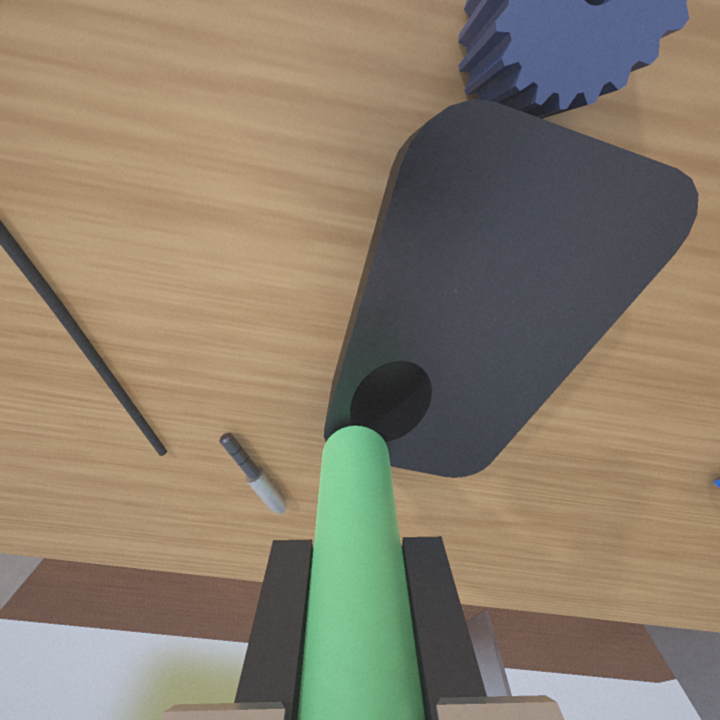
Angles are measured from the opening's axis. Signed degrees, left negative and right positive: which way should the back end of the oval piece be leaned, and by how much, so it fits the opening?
-3°
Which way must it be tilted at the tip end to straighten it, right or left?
right
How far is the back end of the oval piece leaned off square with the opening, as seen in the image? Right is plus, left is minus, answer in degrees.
3°
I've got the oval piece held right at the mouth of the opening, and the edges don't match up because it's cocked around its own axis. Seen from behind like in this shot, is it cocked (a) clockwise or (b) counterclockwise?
b
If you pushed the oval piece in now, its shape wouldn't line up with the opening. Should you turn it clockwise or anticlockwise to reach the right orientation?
Turn it clockwise.
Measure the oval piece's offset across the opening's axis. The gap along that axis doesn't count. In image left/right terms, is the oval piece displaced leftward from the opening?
Yes
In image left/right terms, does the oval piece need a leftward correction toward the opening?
No
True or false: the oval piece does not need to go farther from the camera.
True
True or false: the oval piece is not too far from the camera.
False
